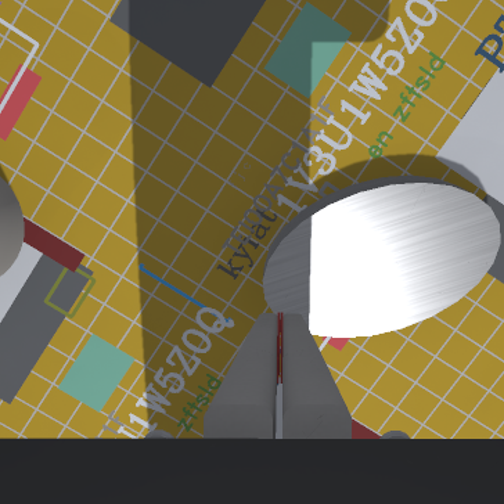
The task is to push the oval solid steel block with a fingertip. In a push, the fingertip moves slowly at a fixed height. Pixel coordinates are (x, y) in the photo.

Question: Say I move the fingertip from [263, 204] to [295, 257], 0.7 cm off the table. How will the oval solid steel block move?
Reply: It slides, and turns counterclockwise by about 15° (seen from above).
